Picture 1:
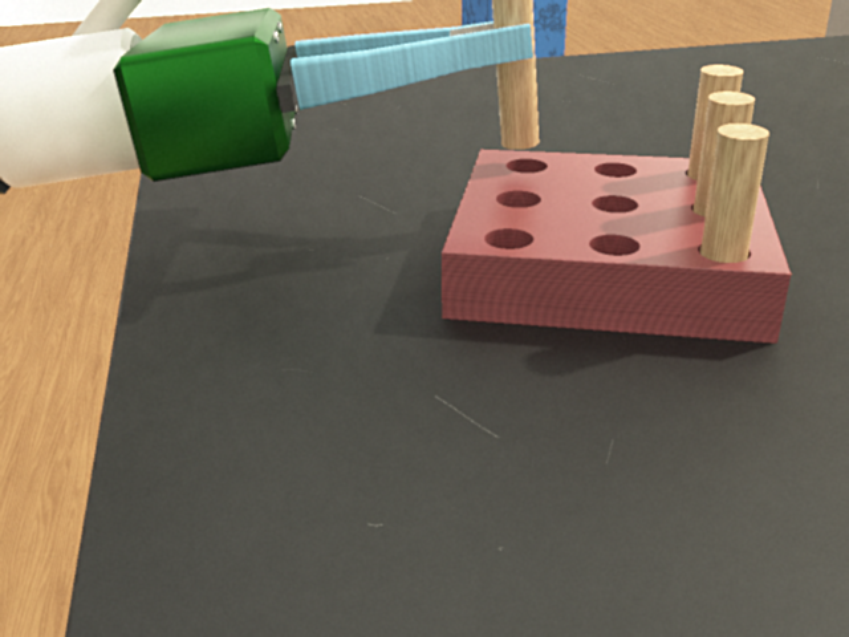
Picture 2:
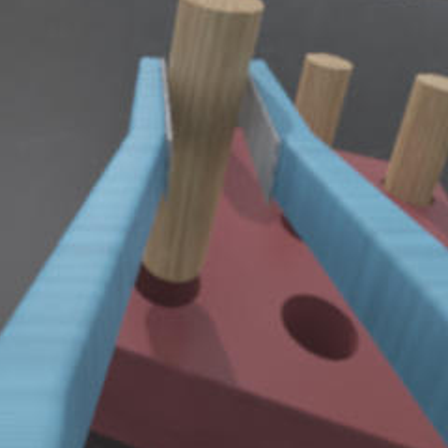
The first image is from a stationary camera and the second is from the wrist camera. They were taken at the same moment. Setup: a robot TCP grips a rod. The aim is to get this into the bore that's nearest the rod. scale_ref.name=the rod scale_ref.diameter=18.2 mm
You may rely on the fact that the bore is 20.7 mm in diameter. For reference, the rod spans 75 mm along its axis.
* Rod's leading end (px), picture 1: (520, 142)
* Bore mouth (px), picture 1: (526, 165)
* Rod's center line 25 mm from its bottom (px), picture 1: (517, 92)
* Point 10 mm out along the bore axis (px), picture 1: (527, 146)
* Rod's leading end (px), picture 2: (172, 253)
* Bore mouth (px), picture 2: (166, 278)
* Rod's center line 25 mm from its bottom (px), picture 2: (186, 181)
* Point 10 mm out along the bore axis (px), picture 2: (170, 250)
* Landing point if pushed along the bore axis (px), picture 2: (167, 287)
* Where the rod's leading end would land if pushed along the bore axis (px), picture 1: (519, 166)

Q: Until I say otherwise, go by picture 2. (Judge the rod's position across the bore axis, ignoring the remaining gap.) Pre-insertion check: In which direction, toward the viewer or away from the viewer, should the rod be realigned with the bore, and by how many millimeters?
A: Away from the viewer, 3.5 mm

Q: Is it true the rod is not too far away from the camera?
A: Yes

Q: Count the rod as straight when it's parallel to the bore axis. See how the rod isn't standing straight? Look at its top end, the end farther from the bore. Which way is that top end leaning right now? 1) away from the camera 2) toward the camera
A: 2

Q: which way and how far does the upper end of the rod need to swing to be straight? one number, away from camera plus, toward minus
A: +5°

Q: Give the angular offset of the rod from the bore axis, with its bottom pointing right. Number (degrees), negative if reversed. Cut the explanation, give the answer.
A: -1
